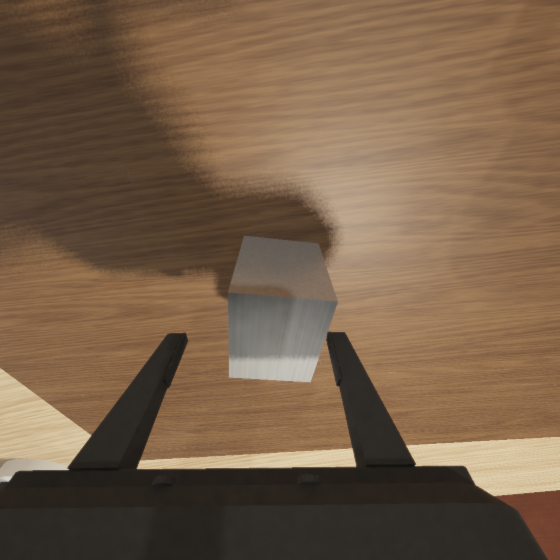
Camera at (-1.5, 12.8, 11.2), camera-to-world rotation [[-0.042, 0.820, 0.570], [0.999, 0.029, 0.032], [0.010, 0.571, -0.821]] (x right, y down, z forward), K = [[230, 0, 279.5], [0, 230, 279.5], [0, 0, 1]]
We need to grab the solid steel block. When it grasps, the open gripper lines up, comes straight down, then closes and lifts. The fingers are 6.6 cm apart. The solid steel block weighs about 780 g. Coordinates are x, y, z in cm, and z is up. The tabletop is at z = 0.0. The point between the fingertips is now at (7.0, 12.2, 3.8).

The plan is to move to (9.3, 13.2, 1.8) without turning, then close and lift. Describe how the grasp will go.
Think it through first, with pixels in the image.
Open fingertips: (221, 336) and (330, 336)
Their height above the table: 1.8 cm
Way in: clear.
The fingers overlap it by 3.1 cm from their tips.
They meet a corner or a slope.
That's too steep for friction to hold.
Answer: It slips out as the fingers close.

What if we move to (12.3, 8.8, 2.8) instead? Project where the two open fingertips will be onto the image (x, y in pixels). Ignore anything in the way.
(155, 379) and (258, 378)

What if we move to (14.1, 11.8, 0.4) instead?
(213, 364) and (299, 363)
